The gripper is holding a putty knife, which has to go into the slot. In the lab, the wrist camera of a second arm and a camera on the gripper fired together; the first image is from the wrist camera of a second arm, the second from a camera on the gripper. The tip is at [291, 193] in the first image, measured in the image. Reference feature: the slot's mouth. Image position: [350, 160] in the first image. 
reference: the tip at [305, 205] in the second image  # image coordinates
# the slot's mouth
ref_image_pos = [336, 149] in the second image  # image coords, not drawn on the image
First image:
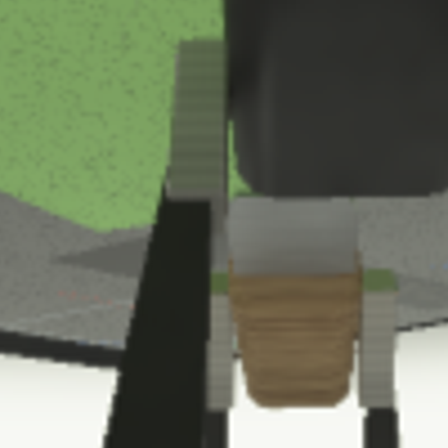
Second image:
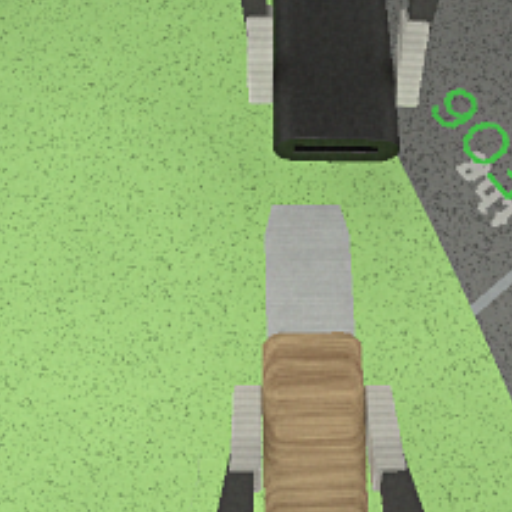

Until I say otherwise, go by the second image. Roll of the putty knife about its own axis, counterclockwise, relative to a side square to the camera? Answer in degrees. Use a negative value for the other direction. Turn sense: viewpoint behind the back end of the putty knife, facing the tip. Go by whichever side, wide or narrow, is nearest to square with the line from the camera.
-4
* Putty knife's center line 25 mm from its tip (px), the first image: [294, 252]
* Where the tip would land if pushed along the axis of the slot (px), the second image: [304, 151]
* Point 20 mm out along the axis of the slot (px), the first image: [344, 213]
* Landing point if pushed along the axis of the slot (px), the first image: [292, 151]
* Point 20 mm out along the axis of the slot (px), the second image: [339, 222]

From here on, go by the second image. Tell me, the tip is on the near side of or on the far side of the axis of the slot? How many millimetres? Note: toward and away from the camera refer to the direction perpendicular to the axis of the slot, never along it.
0.8 mm to the far side
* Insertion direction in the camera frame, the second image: [0.00, -0.98, 0.22]
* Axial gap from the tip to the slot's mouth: 15.1 mm
